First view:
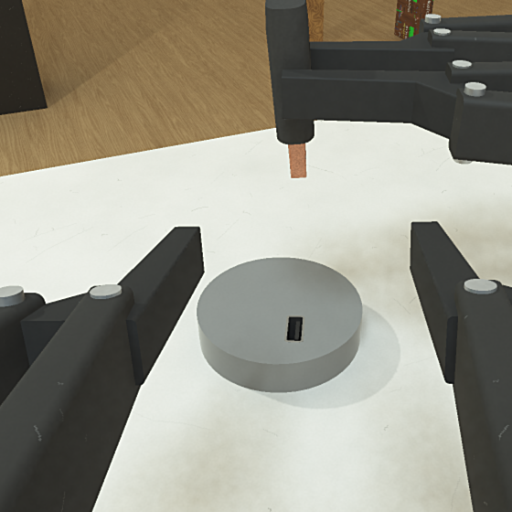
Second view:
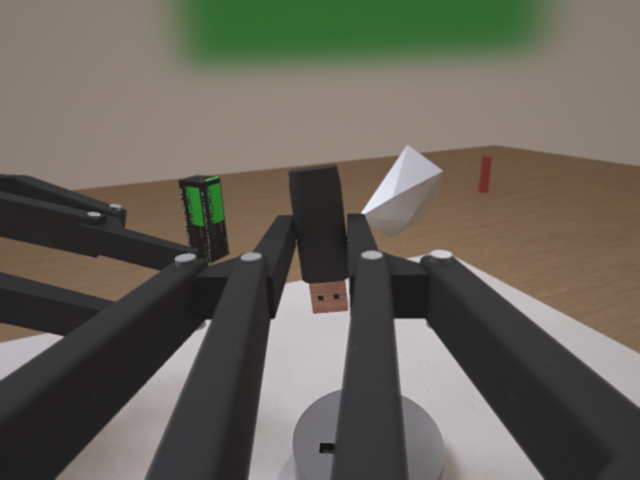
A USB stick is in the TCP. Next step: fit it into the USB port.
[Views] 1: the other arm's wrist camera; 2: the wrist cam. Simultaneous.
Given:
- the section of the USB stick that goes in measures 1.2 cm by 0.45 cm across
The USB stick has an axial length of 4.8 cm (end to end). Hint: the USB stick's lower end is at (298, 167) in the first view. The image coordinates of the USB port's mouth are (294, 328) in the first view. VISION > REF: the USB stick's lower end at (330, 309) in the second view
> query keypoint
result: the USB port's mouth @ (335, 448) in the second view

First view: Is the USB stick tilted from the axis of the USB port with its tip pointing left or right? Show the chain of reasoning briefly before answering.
Tip at (298, 167)
30 mm back along its center line: (291, 69)
If it were straight, that would be at (299, 65)
The difference has a component of 8.4 px left
At about 3.8 px/mm, that's 8.4 / 3.8 = 2.2 mm
Its top leans asin(2.2 / 30) = 4° that way, so its tip points right
=> Right
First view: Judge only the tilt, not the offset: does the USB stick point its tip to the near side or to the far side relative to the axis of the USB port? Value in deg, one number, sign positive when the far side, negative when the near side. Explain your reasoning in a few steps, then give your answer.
If it were straight, the USB stick would be seen about 63° from end-on
It's seen about 58° from end-on
Its top leans 63 - 58 = 5° to the near side, so its tip points to the far side
=> 5
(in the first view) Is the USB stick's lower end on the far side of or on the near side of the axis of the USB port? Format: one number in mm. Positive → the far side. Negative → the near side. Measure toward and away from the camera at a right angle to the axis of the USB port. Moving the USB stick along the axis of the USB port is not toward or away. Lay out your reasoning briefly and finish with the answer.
The first view: tip at (298, 167), USB port at (294, 328)
The second view: tip at (330, 309), USB port at (335, 448)
Let g be the gap along the axis, d the offset away from the first view's camera, and s the offset to the right in the first view
s ≈ 1.0 mm
In the first view it looks 47.1 mm out along the axis: 0.74 g + 0.67 d = 47.1
In the second view it looks -0.1 mm across the axis (right is positive): 1.0 d - 0.03 s = -0.1
Solving: g = 63.7 mm, d = -0.1 mm
=> -0.1
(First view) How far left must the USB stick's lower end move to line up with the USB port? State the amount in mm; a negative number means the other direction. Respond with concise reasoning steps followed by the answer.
Tip at (298, 167), USB port at (294, 328)
Gap along the axis ≈ 63.3 mm
Pushed straight in, it lands at (297, 328)
Its miss has a component of 3.0 px right
Scale that way ≈ 2.84 px/mm
Offset = 3.0 / 2.84 = 1.1 mm
=> 1.1
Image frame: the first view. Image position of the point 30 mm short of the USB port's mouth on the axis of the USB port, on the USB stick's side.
(295, 259)
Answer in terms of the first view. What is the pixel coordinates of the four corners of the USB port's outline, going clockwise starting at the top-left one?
(288, 316), (302, 317), (301, 341), (286, 340)
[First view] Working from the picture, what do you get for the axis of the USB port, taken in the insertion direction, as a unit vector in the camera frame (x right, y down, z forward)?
[-0.01, 0.81, 0.59]
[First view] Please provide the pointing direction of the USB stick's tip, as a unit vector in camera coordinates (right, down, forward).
[0.06, 0.75, 0.66]
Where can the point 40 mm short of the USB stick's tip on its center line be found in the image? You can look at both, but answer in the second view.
(316, 194)
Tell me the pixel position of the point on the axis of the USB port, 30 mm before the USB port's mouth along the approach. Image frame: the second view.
(333, 387)
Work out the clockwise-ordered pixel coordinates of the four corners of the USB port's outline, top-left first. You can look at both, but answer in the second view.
(320, 442), (351, 444), (350, 454), (318, 453)
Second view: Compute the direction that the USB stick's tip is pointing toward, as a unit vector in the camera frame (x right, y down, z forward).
[0.12, 0.95, 0.27]
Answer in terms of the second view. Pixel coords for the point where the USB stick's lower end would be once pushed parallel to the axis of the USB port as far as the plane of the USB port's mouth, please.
(335, 450)
